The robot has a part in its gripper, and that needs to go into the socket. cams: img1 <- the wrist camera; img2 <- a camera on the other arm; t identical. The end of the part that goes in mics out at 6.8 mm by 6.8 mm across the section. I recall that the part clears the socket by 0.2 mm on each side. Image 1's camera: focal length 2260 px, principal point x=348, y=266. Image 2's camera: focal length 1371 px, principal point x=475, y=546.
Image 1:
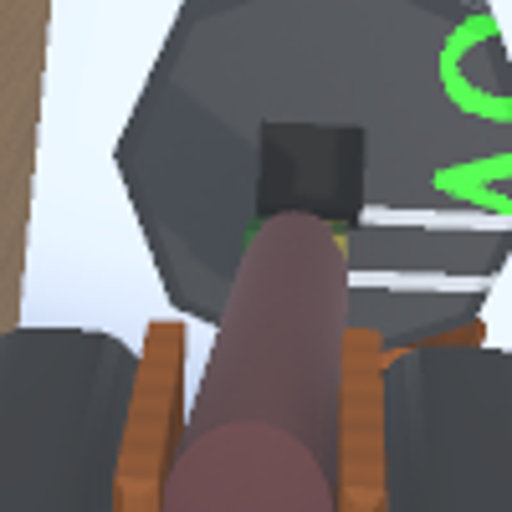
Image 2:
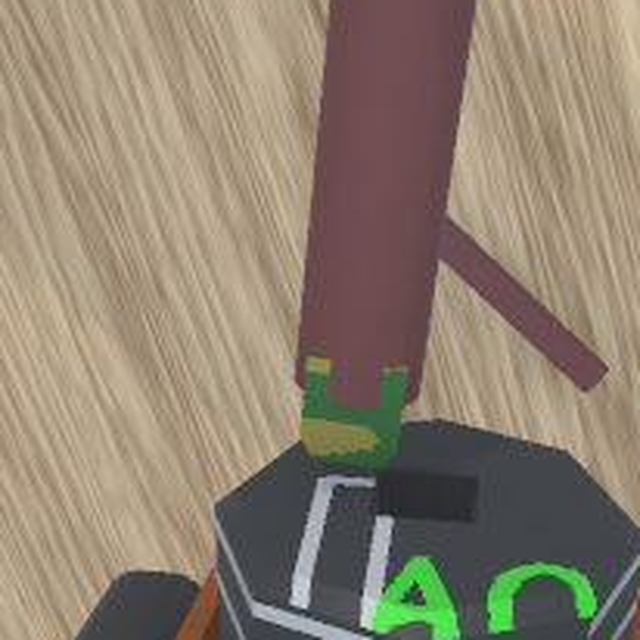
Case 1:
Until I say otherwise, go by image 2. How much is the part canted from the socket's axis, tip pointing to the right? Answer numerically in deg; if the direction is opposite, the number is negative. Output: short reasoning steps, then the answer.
Tip at x=349, y=448
20 mm back along its center line: x=382, y=172
If it were straight, that would be at x=356, y=171
The difference has a component of 26.1 px to the right
At about 15.42 px/mm, that's 26.1 / 15.42 = 1.7 mm
Its back end leans asin(1.7 / 20) = 5° that way, so its tip points to the left
=> -5
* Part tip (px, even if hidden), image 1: x=296, y=263
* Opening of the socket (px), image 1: x=310, y=176
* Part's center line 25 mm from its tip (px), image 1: x=283, y=334
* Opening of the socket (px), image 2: x=425, y=493
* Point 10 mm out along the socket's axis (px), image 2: x=432, y=366
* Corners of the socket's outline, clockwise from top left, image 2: x=380, y=467, x=475, y=474, x=472, y=521, x=372, y=514
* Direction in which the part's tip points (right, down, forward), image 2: [-0.15, 0.86, 0.49]
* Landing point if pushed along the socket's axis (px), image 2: x=348, y=483
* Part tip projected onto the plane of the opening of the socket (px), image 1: x=297, y=252

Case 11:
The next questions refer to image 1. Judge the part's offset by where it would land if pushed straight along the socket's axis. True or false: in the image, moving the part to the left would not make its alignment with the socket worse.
False

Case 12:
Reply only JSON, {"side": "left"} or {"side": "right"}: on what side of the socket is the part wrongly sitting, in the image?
{"side": "left"}
